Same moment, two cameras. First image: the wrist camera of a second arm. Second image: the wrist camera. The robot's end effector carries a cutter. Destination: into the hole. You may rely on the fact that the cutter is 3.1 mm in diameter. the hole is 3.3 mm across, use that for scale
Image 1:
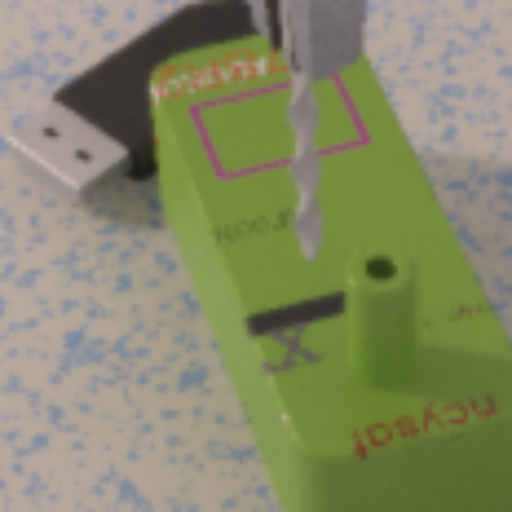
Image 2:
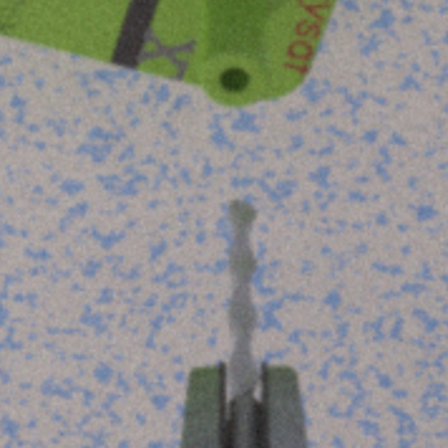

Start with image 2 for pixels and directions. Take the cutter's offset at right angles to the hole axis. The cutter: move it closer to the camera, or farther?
Closer
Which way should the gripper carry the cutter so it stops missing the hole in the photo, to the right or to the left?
It should carry it to the left.
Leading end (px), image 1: [309, 249]
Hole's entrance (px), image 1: [381, 267]
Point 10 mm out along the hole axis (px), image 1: [379, 200]
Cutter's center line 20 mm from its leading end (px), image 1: [301, 105]
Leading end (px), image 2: [242, 206]
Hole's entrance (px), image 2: [235, 81]
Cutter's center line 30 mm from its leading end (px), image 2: [244, 424]
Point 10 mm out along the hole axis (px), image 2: [235, 138]
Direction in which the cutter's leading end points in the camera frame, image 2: [0.03, -0.42, 0.91]
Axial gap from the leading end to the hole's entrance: 9.2 mm
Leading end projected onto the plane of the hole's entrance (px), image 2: [242, 152]
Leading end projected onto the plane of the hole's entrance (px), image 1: [312, 311]
